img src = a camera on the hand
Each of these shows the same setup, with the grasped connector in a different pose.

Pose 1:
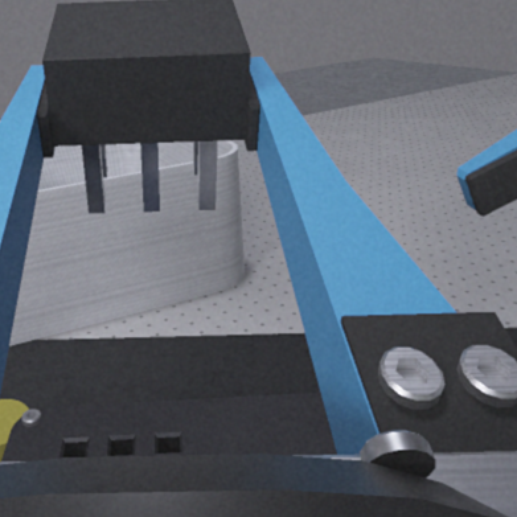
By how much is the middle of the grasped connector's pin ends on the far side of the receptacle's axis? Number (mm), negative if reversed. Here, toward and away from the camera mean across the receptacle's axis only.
0

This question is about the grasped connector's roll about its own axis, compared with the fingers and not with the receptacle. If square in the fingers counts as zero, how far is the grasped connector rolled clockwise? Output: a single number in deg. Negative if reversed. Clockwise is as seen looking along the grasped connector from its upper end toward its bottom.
0

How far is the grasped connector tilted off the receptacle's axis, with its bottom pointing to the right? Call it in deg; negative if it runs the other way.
-1

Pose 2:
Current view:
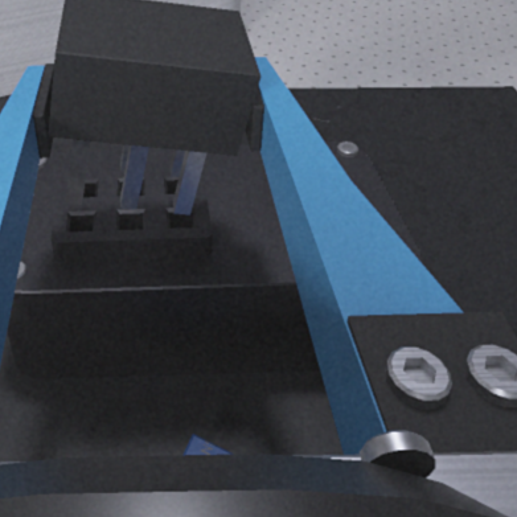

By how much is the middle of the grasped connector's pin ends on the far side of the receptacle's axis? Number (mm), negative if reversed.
-7

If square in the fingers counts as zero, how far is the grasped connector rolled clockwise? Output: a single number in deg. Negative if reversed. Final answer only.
-1

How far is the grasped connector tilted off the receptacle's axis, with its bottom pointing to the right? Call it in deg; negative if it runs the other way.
-10

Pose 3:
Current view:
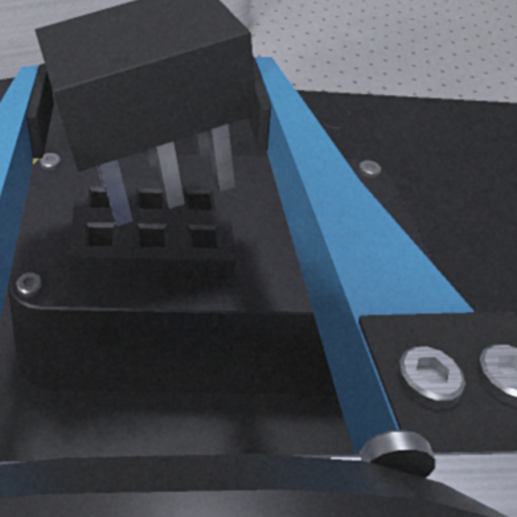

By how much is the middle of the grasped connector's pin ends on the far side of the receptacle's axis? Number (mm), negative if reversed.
1

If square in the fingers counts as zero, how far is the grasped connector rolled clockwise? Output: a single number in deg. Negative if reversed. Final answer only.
-15

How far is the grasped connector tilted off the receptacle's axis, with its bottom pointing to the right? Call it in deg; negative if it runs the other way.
12

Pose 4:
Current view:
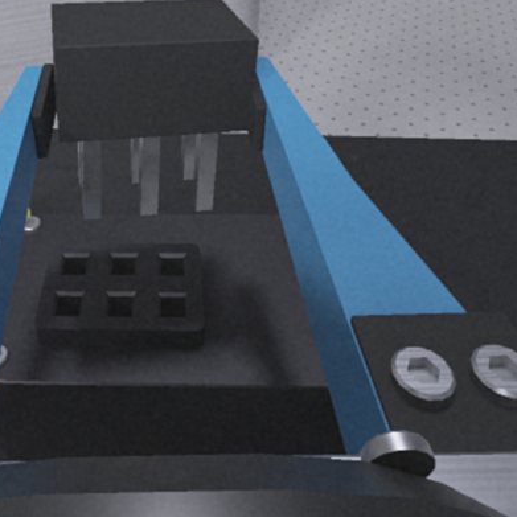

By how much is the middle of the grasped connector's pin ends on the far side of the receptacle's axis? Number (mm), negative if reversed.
5

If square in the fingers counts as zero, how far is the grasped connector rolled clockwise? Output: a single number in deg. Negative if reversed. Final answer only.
-9

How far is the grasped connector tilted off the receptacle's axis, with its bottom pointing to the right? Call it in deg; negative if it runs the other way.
-4

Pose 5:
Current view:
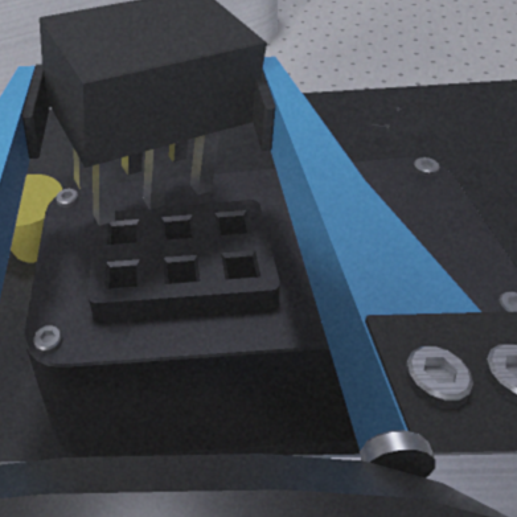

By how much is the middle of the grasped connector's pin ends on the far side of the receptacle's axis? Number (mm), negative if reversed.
16

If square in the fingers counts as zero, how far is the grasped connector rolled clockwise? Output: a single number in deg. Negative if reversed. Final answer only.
-24

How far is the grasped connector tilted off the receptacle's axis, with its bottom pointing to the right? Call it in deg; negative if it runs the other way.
-8

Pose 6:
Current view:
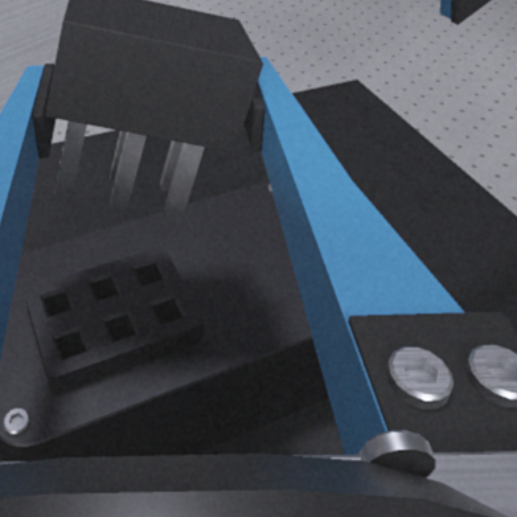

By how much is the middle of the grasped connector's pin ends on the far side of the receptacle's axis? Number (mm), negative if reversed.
6

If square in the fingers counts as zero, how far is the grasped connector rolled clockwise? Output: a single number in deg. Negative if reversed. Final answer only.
-1

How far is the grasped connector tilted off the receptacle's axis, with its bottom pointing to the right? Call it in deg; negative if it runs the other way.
-15

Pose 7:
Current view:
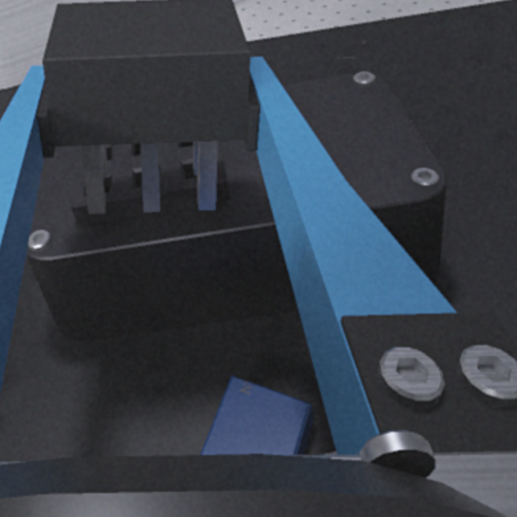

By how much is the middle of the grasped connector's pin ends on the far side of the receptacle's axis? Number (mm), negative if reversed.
-14

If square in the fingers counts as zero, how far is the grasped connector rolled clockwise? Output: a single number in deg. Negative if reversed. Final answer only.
0

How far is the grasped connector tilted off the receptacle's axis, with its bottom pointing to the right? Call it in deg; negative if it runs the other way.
-10
